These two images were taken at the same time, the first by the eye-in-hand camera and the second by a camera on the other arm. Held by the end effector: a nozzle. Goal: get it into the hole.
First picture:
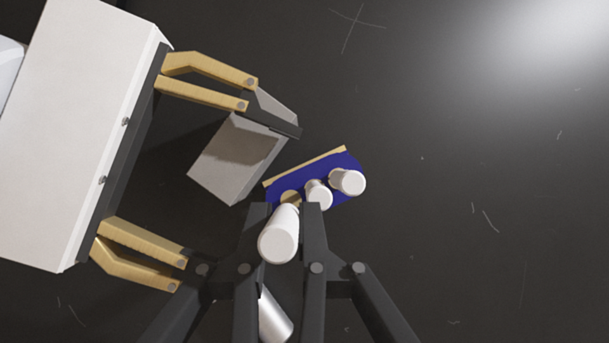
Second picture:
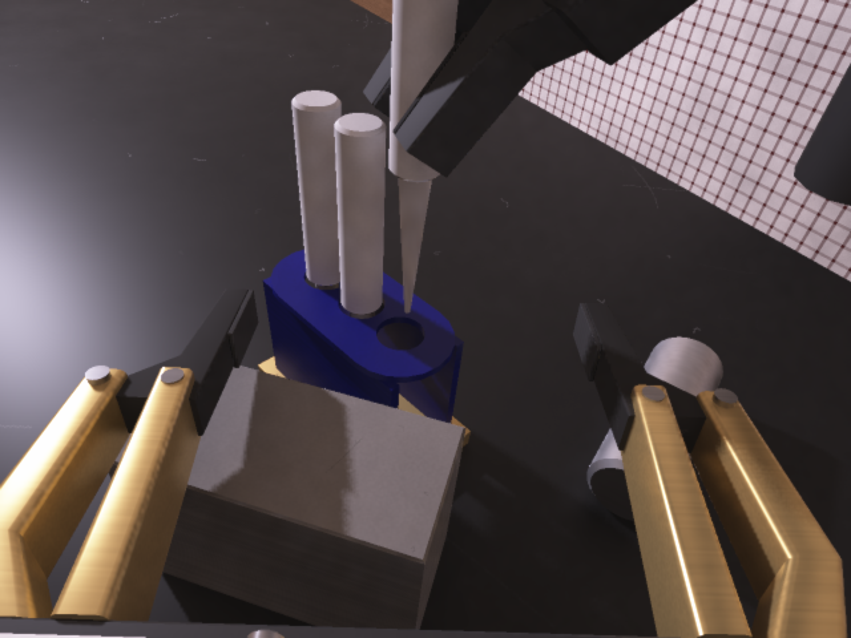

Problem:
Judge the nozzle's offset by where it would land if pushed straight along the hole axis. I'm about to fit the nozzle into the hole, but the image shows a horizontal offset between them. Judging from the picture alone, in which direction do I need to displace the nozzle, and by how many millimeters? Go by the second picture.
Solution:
Left, 2 mm.

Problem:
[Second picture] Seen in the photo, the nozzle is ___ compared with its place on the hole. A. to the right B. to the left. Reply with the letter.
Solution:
A

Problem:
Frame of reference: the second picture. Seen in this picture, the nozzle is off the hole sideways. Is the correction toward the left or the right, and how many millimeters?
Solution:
Toward the left, 2 mm
